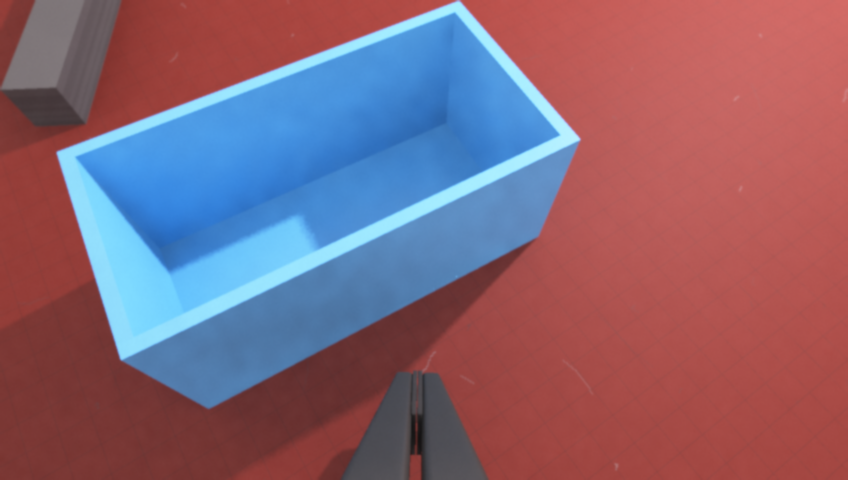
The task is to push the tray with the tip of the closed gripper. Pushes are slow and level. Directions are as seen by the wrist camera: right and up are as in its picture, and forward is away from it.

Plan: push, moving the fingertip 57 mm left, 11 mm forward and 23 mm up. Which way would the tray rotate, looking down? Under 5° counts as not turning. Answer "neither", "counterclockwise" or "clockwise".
clockwise

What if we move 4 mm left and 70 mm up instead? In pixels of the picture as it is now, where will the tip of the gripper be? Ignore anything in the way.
(404, 162)

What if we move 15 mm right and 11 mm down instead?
(465, 424)
